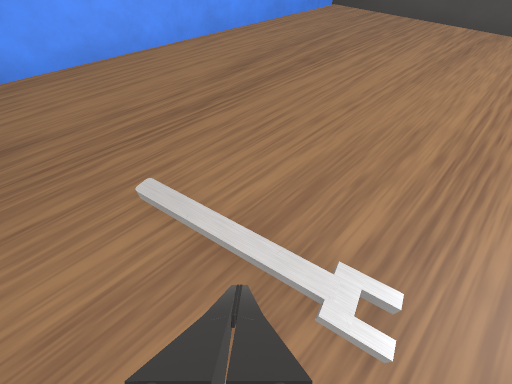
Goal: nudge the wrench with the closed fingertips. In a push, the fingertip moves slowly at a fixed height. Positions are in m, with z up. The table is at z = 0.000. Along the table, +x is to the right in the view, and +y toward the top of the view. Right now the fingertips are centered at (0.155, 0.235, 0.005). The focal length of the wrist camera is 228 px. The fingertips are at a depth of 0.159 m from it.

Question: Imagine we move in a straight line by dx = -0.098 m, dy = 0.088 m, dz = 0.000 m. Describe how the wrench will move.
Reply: It slides along with almost no turn.
